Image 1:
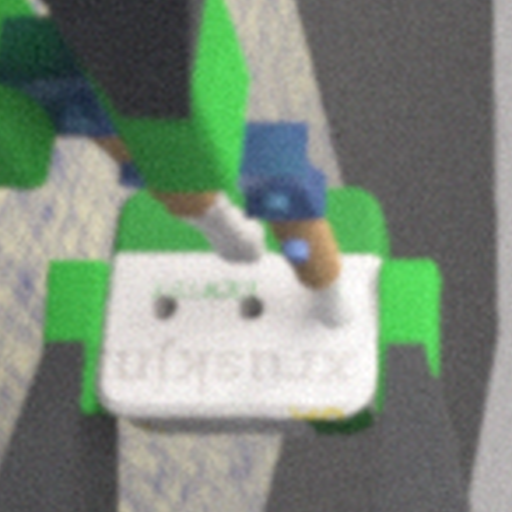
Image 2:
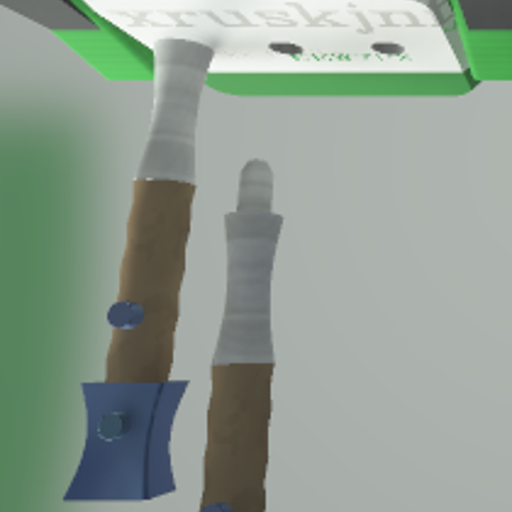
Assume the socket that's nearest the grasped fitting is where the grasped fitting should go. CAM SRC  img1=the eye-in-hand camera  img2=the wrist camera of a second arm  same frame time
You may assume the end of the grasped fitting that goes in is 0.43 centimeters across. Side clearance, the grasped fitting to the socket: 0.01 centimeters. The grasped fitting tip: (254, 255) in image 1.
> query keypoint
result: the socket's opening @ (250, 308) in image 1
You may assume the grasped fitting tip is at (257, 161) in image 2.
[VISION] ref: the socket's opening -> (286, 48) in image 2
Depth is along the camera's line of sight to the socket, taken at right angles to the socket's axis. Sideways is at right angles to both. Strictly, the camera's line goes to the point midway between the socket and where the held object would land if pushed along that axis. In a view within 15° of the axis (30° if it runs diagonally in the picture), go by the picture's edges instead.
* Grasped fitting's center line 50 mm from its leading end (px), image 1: (112, 115)
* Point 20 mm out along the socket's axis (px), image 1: (219, 264)
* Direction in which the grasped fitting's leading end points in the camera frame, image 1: [0.08, 0.25, 0.96]
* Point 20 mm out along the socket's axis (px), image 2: (271, 190)
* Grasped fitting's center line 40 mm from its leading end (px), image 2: (235, 477)
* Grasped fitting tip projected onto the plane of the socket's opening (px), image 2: (269, 57)
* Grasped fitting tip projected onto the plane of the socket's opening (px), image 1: (274, 289)

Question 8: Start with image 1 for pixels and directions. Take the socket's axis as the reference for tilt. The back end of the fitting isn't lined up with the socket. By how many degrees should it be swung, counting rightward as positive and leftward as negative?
+4°

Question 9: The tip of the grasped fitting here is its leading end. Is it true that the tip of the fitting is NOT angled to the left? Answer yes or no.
yes

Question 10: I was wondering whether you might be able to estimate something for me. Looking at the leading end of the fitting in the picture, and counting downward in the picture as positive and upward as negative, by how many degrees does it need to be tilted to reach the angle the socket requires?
+4°

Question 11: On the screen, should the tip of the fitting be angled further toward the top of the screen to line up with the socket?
No

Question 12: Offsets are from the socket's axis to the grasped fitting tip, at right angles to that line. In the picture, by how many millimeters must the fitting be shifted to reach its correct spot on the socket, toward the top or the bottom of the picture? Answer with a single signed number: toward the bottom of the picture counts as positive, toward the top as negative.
+3.2 mm

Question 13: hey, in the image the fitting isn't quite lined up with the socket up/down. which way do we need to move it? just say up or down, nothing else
down

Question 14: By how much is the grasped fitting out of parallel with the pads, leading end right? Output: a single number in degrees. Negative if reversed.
5

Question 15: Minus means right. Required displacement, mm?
3.7 mm

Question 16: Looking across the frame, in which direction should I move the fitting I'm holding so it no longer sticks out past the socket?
To the left.

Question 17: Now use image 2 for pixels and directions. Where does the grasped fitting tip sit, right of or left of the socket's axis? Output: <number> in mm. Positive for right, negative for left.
-2.0
